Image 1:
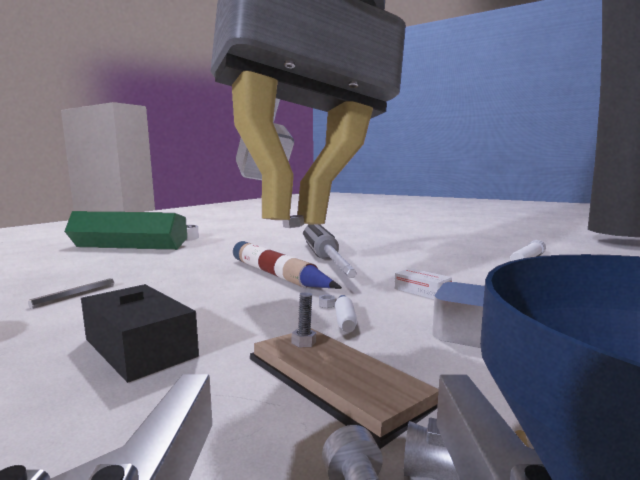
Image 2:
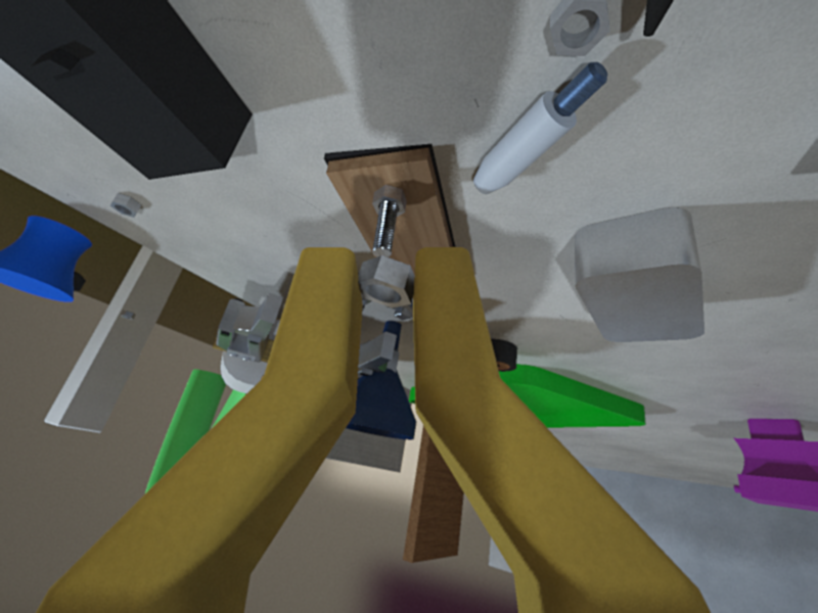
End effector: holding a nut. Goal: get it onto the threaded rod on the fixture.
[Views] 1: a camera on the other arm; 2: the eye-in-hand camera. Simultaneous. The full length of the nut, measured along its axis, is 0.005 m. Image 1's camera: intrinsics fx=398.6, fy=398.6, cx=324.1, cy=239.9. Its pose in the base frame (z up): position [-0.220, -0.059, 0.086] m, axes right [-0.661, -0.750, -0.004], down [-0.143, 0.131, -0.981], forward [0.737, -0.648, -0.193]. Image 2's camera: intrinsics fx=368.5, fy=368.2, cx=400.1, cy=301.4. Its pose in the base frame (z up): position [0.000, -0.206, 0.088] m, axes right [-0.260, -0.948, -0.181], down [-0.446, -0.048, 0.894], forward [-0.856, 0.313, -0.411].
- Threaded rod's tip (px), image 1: (305, 294)
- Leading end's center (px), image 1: (293, 226)

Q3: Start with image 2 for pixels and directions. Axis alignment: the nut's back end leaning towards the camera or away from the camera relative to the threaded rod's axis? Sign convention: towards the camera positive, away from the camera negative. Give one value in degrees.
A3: -1

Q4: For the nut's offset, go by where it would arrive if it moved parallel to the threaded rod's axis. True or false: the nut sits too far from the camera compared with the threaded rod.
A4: False

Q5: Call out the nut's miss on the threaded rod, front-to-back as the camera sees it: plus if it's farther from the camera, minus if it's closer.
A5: -34.7 mm

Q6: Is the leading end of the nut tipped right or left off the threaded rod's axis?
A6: Right
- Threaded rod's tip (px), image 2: (381, 253)
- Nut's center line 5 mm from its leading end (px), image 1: (292, 216)
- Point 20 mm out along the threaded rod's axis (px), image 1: (308, 249)
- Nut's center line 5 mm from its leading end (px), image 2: (383, 293)
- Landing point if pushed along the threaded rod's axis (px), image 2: (404, 171)
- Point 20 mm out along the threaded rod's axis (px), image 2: (372, 312)
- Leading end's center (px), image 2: (390, 271)
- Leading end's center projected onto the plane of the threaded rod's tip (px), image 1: (291, 275)

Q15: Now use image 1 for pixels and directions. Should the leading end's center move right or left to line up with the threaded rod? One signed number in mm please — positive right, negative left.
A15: 7.2

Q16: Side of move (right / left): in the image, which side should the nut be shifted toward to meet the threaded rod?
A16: Right
